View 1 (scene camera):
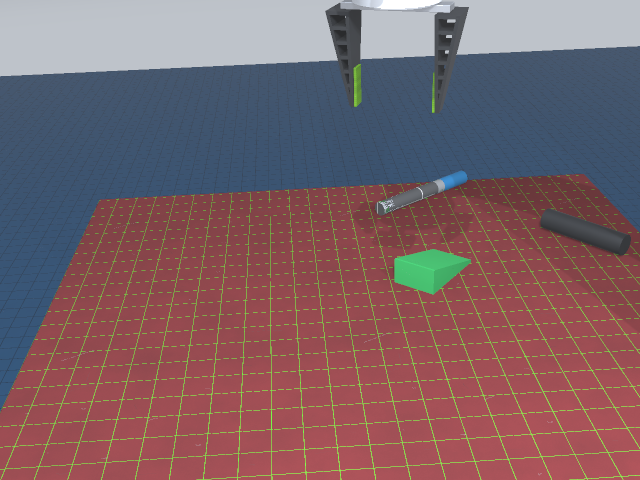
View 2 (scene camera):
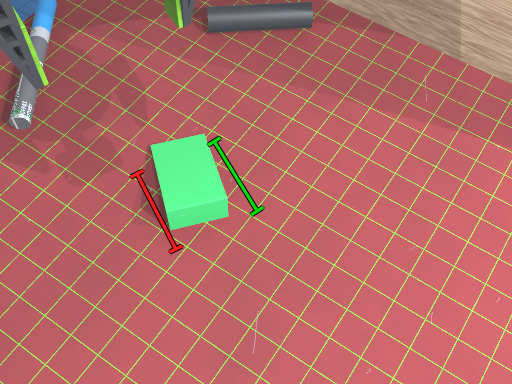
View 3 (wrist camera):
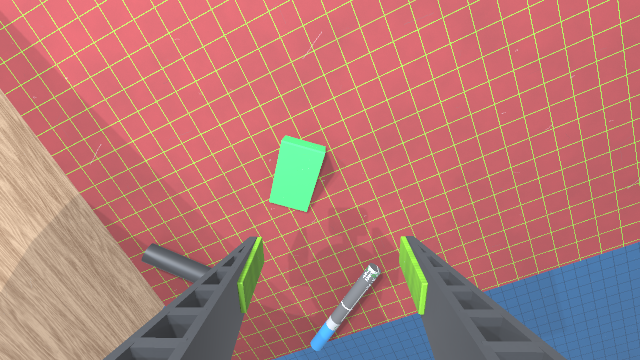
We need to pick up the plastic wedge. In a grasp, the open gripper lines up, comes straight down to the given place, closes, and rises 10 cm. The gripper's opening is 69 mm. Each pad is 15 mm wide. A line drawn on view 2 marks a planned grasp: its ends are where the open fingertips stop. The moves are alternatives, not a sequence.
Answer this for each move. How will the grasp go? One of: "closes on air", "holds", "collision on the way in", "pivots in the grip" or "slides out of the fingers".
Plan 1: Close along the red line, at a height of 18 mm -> slides out of the fingers
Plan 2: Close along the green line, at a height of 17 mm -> closes on air
